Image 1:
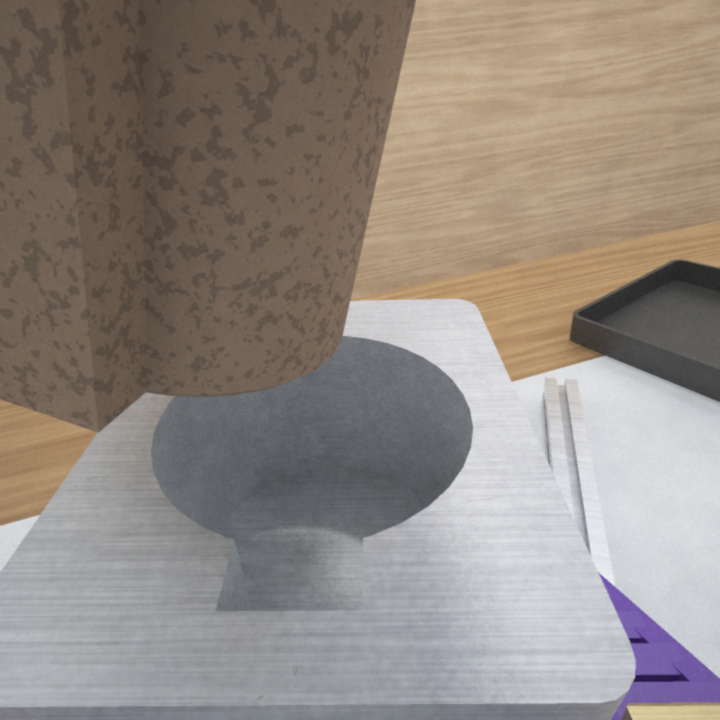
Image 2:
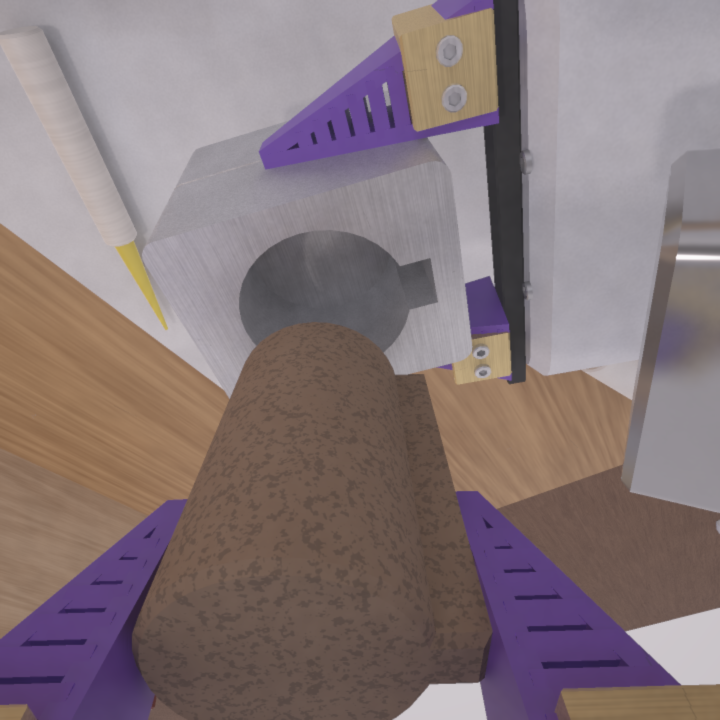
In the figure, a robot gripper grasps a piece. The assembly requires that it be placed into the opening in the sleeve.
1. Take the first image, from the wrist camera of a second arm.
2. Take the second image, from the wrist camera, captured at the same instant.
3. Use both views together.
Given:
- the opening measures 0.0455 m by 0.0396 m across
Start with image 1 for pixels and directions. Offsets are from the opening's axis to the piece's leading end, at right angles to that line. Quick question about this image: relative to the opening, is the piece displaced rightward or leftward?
It's displaced leftward.
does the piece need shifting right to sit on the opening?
yes
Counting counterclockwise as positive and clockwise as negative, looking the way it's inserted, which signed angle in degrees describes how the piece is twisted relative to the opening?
-13°
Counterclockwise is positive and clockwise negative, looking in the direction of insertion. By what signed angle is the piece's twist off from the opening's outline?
-13°
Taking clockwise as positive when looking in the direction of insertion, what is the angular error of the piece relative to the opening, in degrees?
13°
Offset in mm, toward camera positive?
-10.3 mm
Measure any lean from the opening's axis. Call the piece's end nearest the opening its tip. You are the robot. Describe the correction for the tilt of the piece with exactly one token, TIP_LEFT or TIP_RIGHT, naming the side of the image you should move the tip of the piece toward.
TIP_RIGHT
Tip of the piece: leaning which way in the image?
Left
